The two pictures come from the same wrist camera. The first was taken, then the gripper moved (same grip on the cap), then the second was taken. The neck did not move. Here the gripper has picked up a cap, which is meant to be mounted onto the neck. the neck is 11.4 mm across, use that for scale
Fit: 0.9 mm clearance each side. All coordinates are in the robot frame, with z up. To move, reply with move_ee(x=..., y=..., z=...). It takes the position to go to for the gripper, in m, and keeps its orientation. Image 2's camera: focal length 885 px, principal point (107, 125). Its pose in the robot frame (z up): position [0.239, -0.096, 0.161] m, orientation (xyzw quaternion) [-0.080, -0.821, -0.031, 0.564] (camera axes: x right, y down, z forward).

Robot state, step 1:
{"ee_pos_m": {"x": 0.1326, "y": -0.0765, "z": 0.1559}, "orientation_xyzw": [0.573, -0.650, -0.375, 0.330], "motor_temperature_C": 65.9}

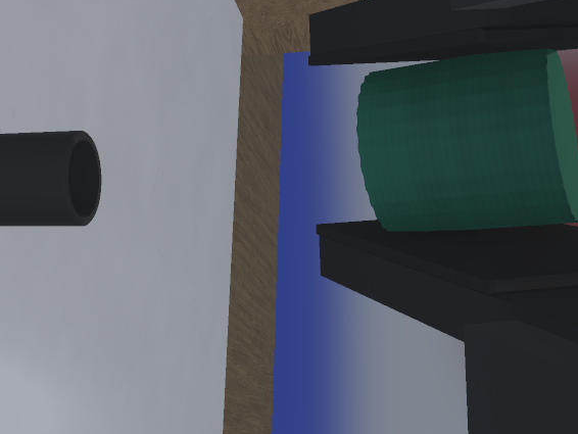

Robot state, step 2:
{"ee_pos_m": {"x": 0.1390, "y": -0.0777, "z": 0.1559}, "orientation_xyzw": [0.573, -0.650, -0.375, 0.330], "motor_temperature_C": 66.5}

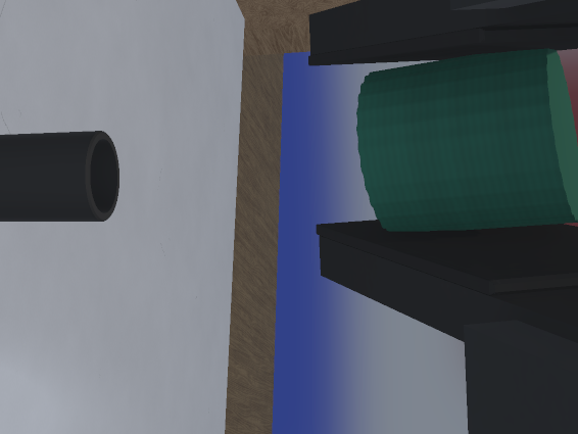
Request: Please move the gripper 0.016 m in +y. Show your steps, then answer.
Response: Now at {"x": 0.1390, "y": -0.0777, "z": 0.1559}
Move by {"x": 0.0000, "y": 0.0160, "z": 0.0000}
x: 0.1390 + 0.0000 = 0.1390
y: -0.0777 + 0.0160 = -0.0617
z: 0.1559 + 0.0000 = 0.1559
Final answer: move_ee(x=0.1390, y=-0.0617, z=0.1559)
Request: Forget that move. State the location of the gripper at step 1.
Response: {"x": 0.1326, "y": -0.0765, "z": 0.1559}
